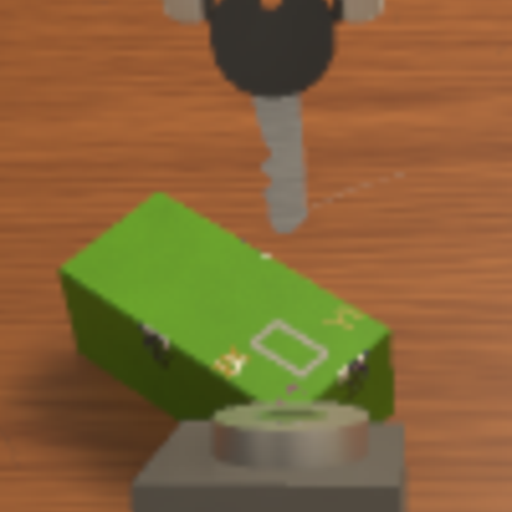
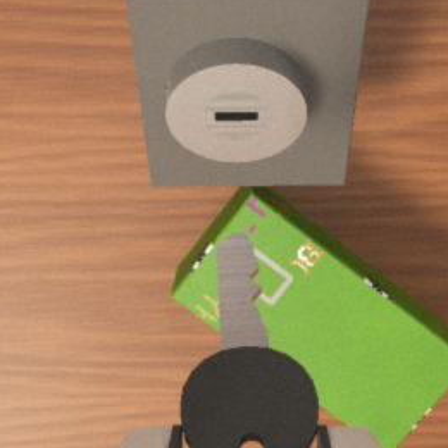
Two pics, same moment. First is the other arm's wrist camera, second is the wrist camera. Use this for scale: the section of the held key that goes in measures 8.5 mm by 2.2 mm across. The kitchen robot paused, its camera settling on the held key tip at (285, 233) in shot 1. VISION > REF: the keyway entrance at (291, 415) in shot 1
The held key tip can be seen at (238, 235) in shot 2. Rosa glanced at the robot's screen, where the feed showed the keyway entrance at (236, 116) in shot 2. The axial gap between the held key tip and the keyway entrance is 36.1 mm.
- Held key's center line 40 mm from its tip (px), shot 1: (272, 18)
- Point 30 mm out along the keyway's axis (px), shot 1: (289, 262)
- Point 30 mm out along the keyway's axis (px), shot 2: (237, 229)
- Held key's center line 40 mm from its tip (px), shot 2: (250, 427)
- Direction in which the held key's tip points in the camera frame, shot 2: [-0.06, -0.82, 0.56]
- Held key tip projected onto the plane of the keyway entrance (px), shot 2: (236, 95)
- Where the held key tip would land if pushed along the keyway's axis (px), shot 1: (287, 421)
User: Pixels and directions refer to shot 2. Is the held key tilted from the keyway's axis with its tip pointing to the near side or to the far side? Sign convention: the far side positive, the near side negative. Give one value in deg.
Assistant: +2.2
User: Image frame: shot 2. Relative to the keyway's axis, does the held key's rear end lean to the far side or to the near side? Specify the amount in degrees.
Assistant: Near side, 2.2°
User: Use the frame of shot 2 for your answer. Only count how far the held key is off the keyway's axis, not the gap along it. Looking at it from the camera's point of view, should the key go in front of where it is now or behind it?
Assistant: behind
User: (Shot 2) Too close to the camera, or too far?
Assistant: Too close.
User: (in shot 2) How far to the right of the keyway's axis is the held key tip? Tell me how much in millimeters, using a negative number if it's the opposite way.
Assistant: +0.1
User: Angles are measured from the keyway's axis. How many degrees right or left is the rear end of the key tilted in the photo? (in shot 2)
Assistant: 2.4° right.
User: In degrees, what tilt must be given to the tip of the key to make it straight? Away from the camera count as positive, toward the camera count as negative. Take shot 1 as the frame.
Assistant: -1.9°
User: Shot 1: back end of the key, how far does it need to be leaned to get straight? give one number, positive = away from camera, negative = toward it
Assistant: +1.9°
